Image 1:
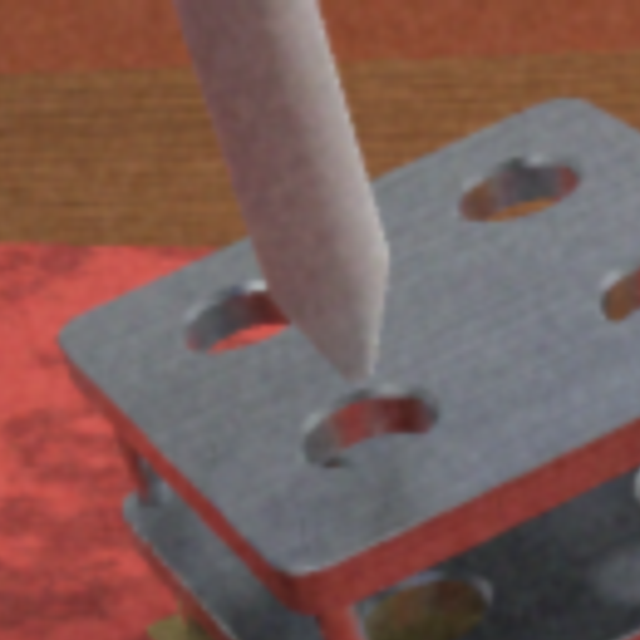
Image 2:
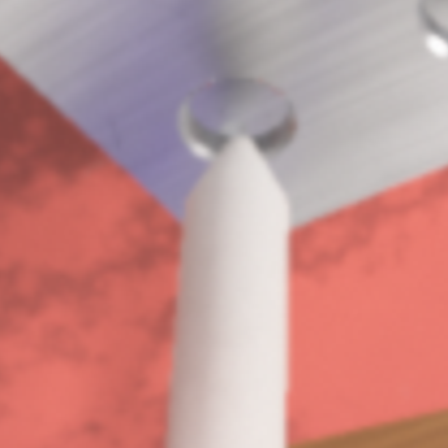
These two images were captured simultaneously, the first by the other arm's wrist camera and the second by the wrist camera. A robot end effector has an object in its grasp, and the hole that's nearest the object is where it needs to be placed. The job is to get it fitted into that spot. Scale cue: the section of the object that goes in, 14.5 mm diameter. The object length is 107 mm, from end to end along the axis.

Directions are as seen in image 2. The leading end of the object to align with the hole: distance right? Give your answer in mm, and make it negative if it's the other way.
-0.6
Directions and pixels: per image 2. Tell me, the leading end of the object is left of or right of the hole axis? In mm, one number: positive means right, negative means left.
0.6
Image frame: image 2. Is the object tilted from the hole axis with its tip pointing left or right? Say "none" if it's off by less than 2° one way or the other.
none
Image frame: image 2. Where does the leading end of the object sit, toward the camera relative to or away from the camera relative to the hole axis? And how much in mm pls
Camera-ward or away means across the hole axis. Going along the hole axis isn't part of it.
Toward, 1.0 mm
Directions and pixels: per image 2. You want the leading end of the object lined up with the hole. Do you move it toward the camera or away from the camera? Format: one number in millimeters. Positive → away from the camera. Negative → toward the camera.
1.0
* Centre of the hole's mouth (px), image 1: (366, 425)
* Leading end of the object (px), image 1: (359, 374)
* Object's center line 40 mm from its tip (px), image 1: (257, 45)
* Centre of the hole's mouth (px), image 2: (237, 123)
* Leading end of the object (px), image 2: (240, 144)
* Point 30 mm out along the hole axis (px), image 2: (228, 268)
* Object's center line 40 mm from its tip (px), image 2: (228, 366)
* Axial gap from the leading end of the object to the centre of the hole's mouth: 6.1 mm
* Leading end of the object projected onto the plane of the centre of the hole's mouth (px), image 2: (241, 118)
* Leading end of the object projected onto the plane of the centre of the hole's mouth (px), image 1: (372, 420)
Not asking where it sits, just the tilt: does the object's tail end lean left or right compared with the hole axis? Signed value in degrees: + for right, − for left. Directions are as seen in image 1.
-1
